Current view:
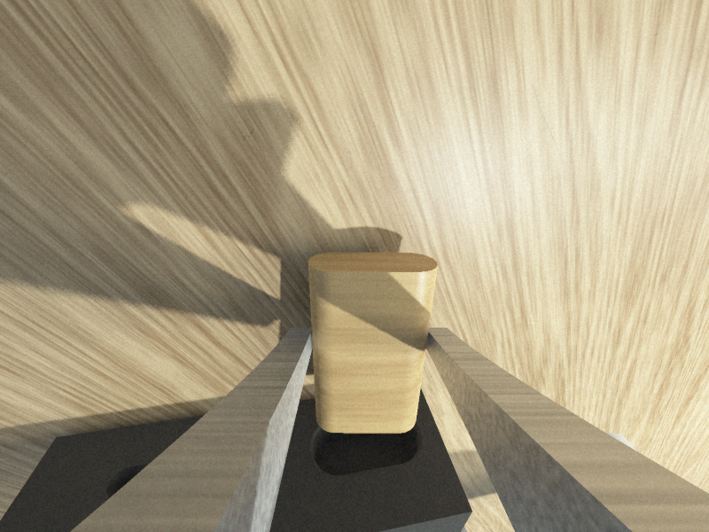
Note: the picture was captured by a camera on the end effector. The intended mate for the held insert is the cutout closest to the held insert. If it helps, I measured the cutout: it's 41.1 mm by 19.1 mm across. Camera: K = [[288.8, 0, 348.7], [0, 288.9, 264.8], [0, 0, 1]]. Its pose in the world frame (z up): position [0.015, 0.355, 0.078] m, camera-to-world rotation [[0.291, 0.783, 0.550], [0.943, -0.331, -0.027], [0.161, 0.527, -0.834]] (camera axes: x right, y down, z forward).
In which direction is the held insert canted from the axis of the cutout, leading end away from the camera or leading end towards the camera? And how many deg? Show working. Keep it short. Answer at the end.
Leading end at (365, 414)
50 mm back along its center line: (371, 294)
If it were straight, that would be at (371, 310)
The difference has a component of 17.7 px away from the camera
At about 2.24 px/mm, that's 17.7 / 2.24 = 7.9 mm
Its back end leans asin(7.9 / 50) = 9° that way, so its leading end points towards the camera
Final answer: 9 degrees towards
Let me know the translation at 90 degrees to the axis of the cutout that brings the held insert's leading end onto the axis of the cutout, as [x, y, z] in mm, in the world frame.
[0.0, 0.0, 2.9]
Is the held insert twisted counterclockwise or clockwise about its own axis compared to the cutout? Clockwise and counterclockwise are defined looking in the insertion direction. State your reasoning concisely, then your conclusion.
Across its leading end, its midline runs from (316, 414) to (414, 414)
Matched to the cutout, that would run from (316, 421) to (412, 408)
So it's rolled about 9° clockwise
Final answer: Clockwise
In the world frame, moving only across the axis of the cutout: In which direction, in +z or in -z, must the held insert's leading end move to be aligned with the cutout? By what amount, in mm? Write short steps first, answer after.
Move right ≈ 0.8 mm, along [0.28, 0.92, 0.26]
Move away from the camera ≈ -2.8 mm, along [0.08, 0.25, -0.96]
z: 0.8 × 0.26 + -2.8 × -0.96 = 2.9 mm
Final answer: 2.9 mm +z
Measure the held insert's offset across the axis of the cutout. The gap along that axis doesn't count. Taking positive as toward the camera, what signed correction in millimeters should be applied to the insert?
+2.8 mm
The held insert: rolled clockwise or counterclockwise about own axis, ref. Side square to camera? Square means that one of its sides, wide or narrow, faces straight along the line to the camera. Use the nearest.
Counterclockwise
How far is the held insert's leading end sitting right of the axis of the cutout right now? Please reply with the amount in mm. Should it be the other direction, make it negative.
-0.8
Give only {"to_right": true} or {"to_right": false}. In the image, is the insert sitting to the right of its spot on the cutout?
{"to_right": false}
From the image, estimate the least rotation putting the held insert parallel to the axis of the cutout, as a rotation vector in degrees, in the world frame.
[3, 9, 2]
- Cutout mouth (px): (366, 440)
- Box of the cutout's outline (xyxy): [312, 412, 419, 473]
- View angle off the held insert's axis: 40 degrees
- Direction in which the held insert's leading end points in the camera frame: [-0.01, 0.92, 0.39]
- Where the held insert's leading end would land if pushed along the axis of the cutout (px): (364, 432)
